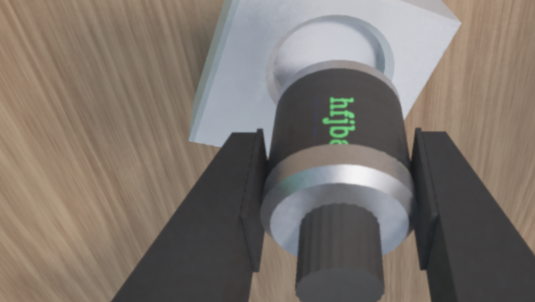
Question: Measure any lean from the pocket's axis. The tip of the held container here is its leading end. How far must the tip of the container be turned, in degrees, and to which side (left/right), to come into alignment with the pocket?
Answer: 11 degrees, left
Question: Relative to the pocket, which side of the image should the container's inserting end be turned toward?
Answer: Left
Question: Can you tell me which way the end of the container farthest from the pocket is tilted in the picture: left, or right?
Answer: Left
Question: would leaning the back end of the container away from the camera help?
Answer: no
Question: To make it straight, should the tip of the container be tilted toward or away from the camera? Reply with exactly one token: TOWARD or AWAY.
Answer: AWAY
